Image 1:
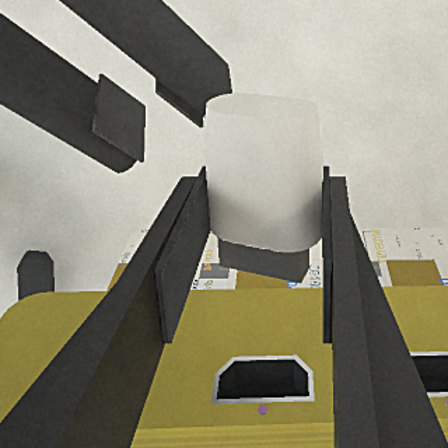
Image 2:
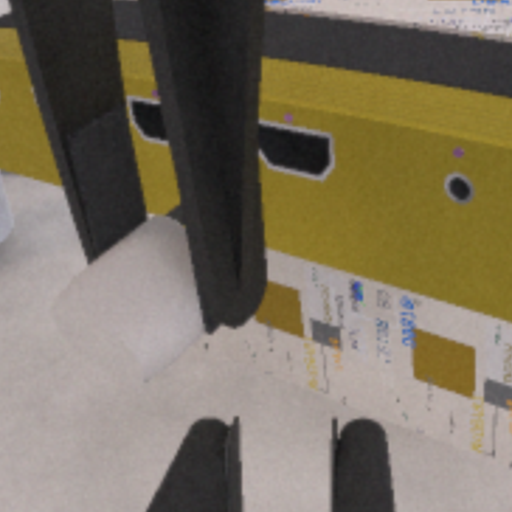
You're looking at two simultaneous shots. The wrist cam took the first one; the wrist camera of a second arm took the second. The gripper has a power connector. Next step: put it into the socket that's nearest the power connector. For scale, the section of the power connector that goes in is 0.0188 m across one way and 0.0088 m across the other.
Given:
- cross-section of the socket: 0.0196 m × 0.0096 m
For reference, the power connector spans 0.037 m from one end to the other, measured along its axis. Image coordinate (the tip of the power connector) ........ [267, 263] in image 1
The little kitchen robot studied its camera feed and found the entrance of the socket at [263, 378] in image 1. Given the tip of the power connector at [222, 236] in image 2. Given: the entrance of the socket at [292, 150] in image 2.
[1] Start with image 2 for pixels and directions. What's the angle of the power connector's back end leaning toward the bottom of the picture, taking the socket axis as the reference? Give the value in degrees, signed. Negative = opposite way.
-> 4

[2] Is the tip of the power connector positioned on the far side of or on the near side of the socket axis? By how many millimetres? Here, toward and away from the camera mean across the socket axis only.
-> 5 mm to the far side

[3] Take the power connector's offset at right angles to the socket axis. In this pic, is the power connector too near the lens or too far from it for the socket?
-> Too far

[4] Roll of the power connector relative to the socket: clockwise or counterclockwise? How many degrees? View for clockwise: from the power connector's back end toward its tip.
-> 21° clockwise
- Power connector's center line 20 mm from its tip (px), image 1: [264, 181]
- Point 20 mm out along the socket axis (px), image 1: [263, 307]
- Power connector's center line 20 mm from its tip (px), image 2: [156, 291]
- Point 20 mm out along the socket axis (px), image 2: [231, 189]
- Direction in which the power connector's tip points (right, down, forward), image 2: [0.52, -0.56, 0.64]
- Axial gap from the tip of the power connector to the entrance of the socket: 24 mm
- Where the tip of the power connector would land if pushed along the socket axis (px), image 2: [295, 185]
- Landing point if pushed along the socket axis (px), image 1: [267, 346]

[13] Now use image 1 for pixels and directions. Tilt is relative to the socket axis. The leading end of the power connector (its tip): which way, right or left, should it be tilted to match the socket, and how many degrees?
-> Left, 2°

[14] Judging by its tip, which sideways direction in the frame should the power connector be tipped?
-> Left

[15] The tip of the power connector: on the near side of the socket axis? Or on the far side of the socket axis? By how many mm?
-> 8 mm to the far side

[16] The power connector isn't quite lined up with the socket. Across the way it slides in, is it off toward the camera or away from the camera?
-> away
